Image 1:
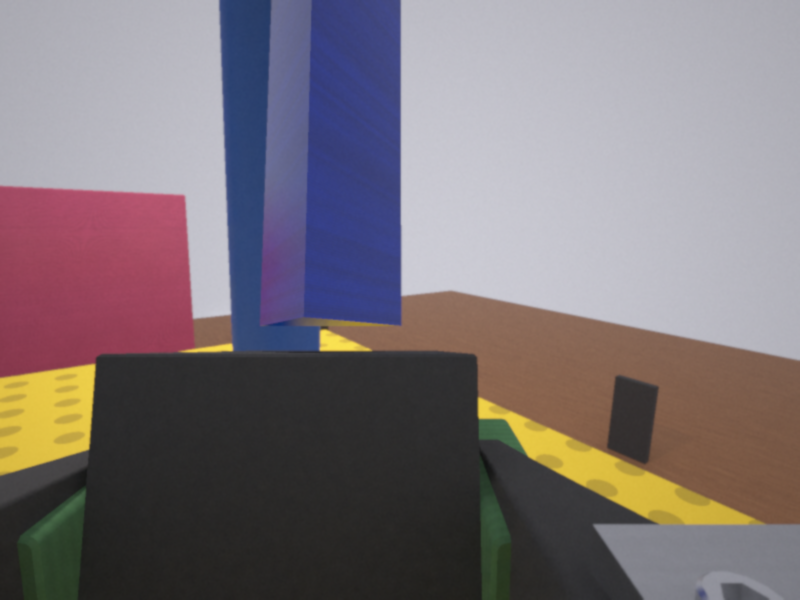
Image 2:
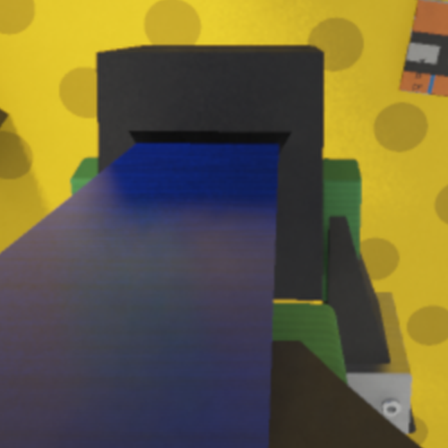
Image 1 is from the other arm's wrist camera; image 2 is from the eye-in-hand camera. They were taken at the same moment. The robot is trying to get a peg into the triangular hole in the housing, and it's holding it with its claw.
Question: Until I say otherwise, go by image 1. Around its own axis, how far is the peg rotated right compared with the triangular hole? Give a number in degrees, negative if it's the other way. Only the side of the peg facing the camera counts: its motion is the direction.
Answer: 0

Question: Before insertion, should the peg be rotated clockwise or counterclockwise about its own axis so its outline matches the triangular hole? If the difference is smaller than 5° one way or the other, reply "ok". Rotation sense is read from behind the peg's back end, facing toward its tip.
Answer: ok
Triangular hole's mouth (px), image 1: (323, 351)
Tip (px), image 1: (323, 323)
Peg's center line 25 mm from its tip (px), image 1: (326, 193)
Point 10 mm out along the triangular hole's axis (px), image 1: (324, 297)
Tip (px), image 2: (207, 184)
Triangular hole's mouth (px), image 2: (210, 178)
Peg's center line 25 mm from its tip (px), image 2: (193, 214)
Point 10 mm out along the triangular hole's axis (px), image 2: (205, 188)
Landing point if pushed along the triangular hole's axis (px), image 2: (209, 179)
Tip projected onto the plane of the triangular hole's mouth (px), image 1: (322, 351)

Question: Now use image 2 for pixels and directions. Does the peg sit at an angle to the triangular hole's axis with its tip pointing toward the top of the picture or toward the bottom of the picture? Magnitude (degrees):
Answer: 0°
